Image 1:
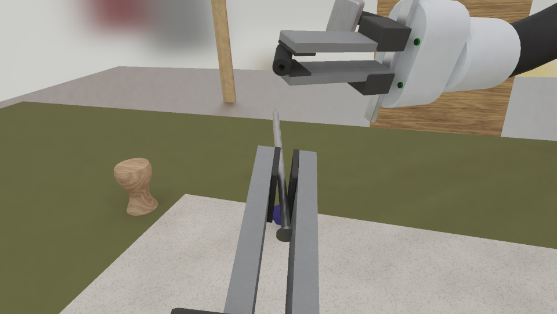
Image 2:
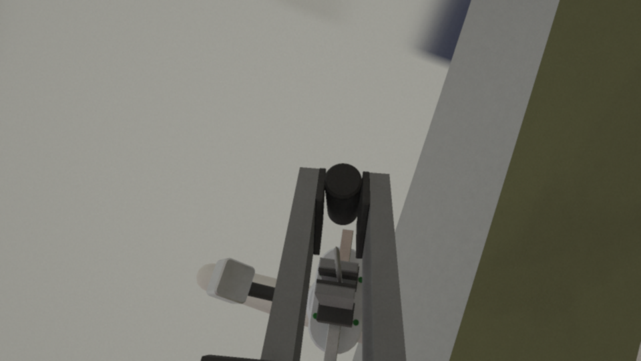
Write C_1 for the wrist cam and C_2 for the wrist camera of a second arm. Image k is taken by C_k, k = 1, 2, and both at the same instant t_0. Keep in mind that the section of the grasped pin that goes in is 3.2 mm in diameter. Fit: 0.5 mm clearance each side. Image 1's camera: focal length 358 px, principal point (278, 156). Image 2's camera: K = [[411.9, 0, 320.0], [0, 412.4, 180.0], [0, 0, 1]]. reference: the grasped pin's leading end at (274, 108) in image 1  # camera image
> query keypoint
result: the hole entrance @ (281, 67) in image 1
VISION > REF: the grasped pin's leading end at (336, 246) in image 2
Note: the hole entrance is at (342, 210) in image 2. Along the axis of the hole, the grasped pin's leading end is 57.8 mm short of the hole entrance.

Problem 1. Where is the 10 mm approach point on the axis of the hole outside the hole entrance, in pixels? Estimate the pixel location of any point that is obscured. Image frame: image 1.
(280, 74)

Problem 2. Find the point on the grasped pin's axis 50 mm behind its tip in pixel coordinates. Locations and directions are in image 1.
(281, 178)

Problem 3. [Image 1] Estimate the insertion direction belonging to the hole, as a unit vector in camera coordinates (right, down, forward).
[0.07, -0.60, 0.80]

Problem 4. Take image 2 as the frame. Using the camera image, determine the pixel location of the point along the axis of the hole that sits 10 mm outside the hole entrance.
(342, 218)

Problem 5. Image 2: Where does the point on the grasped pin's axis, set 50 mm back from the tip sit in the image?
(339, 277)

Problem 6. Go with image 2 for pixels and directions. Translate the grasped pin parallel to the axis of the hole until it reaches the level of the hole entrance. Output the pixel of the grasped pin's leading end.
(333, 210)

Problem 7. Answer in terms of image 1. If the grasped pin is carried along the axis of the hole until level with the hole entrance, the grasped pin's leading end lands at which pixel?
(282, 62)

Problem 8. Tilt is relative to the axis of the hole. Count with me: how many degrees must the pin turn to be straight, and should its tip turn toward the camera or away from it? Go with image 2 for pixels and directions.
8 degrees, toward the camera.

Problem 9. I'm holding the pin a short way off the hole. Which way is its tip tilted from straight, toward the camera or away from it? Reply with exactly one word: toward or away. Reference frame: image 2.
away

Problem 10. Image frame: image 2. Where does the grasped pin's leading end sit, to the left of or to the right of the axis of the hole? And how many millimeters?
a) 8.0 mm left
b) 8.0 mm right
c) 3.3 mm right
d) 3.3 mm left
d

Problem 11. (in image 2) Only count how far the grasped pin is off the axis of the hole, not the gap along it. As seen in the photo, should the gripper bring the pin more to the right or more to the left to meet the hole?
It should bring it more to the right.
